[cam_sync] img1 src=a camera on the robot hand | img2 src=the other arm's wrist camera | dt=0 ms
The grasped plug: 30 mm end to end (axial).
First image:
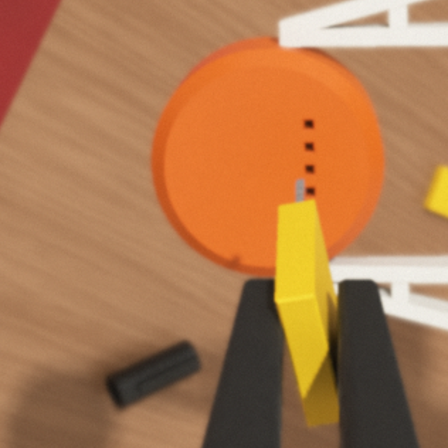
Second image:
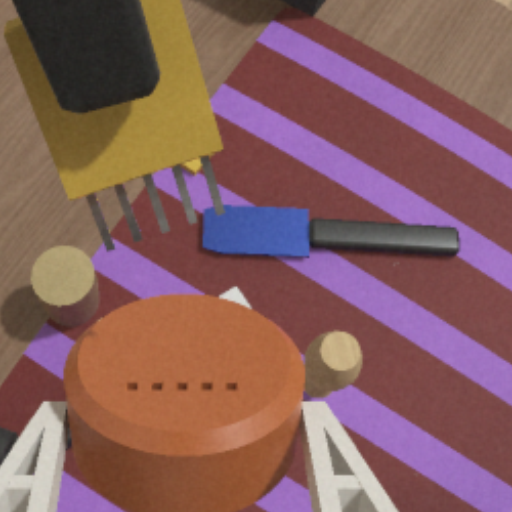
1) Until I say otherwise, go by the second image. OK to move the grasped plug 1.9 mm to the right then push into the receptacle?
Not yet. Swing the grasped plug's back end 15° to the right, pivoting on its tip. Turn it 10° clockwise, as seen from its back end. Then make that move, and slide it straight in.
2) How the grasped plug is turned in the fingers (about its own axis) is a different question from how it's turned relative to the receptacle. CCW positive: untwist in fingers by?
-11°
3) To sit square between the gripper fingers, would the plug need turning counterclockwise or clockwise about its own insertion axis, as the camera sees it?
Clockwise
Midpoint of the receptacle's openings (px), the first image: (309, 170)
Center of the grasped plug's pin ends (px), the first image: (311, 227)
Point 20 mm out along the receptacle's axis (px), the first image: (308, 203)
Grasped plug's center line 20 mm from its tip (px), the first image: (311, 312)
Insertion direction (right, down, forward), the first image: [0.01, -0.28, 0.96]
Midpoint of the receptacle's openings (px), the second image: (181, 385)
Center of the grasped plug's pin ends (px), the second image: (165, 230)
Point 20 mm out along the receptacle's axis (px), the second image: (181, 266)
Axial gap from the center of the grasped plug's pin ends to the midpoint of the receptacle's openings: 25.6 mm
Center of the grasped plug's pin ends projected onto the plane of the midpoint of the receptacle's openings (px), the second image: (168, 387)
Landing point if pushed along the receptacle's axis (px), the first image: (312, 182)
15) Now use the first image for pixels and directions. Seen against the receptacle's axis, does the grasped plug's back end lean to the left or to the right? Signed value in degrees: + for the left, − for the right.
-1
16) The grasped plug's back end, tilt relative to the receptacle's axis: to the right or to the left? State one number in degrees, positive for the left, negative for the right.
-1
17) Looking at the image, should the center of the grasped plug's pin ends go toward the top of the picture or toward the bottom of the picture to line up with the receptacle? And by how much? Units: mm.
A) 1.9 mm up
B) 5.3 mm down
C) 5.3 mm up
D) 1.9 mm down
A
